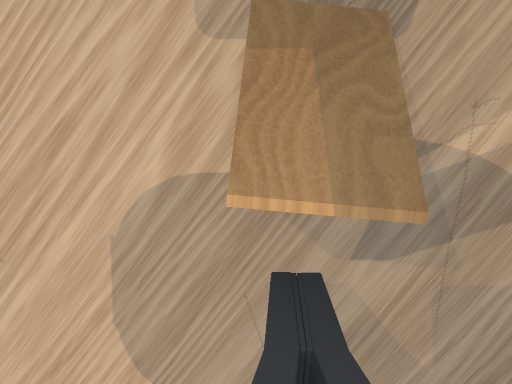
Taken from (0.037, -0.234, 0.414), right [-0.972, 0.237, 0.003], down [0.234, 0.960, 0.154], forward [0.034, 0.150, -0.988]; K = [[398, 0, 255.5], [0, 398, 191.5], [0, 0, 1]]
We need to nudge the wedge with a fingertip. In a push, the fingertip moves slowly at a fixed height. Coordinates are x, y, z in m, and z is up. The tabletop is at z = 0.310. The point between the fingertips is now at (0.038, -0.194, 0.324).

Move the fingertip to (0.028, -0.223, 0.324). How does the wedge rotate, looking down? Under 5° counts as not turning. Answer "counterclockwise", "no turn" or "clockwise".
no turn

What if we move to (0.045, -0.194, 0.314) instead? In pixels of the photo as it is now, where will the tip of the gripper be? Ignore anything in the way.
(264, 286)

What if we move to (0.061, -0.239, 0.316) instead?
(155, 133)

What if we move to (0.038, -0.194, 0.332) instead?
(297, 312)
